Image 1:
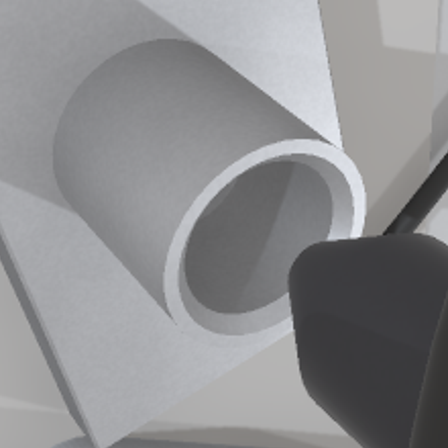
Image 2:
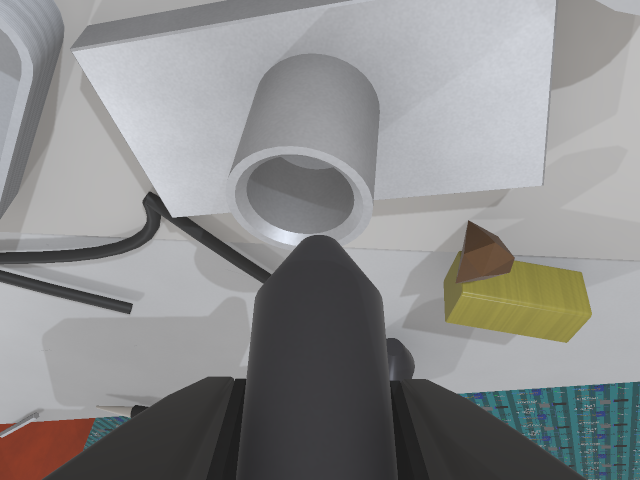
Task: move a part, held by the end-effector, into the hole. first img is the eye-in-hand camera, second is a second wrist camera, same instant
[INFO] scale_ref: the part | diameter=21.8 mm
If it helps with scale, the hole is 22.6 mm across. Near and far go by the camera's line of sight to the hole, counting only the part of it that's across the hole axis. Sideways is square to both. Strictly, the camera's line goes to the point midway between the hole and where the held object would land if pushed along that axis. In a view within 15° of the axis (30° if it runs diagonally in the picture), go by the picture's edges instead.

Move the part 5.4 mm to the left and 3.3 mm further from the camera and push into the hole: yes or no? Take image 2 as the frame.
No. Tilt the part's tail end 6° to the left and 2° further from the camera, pivoting on its tip. Then make that move, and guide it straight in.
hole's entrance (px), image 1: (270, 247)
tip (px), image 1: (316, 272)
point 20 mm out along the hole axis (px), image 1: (364, 334)
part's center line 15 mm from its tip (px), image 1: (395, 334)
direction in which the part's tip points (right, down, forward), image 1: [-0.55, -0.38, 0.74]
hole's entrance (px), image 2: (298, 204)
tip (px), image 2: (319, 249)
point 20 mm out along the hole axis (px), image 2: (283, 281)
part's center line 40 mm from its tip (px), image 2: (317, 467)
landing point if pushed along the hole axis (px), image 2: (327, 197)
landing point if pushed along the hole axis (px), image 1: (253, 215)
